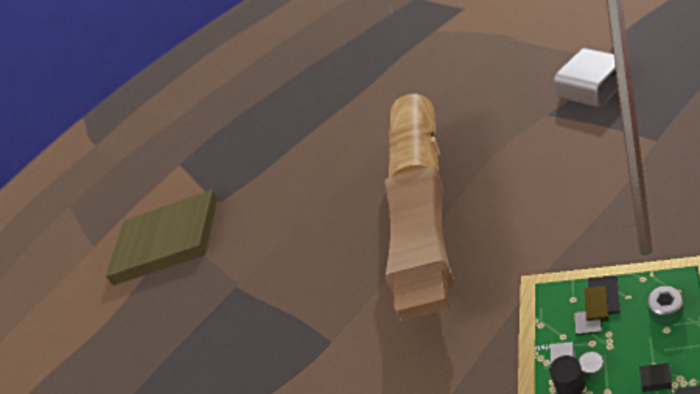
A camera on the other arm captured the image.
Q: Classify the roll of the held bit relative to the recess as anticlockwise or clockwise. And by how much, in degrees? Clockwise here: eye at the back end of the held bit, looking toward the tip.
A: Can't tell exactly from this view: somewhere between 30 degrees clockwise and 4 degrees anticlockwise. A closer look or another angle would help.

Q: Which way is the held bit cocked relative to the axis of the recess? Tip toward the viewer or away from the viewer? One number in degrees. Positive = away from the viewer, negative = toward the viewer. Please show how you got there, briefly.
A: If it were straight, the held bit would be seen about 42° from end-on
It's seen about 61° from end-on
Its back end leans 61 - 42 = 19° away from the viewer, so its tip points toward the viewer
Answer: -19

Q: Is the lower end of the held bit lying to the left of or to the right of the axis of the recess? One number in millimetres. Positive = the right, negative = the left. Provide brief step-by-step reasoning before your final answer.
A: Tip at (646, 252), recess at (665, 298)
Gap along the axis ≈ 9.4 mm
Pushed straight in, it lands at (648, 280)
Its miss has a component of 14.7 px to the left
Scale that way ≈ 4.46 px/mm
Offset = 14.7 / 4.46 = 3.3 mm
Answer: -3.3

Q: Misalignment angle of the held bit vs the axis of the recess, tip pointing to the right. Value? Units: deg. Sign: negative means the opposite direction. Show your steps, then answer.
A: Tip at (646, 252)
50 mm back along its center line: (616, 21)
If it were straight, that would be at (627, 51)
The difference has a component of 10.1 px to the left
At about 5.62 px/mm, that's 10.1 / 5.62 = 1.8 mm
Its back end leans asin(1.8 / 50) = 2° that way, so its tip points to the right
Answer: 2

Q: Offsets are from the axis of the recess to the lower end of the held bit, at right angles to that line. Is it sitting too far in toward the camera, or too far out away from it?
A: Too far out away from it

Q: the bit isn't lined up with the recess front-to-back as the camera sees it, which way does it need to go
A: forward, toward the camera

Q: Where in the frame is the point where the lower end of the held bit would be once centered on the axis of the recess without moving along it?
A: (663, 271)
